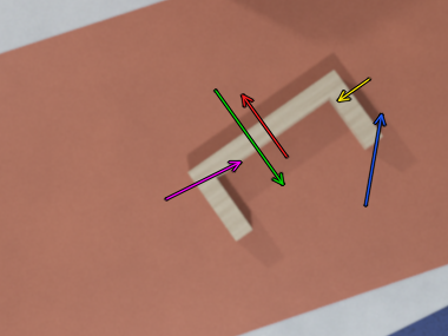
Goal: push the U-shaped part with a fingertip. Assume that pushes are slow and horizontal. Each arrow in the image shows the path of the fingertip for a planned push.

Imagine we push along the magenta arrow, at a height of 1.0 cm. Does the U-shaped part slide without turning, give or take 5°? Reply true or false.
true
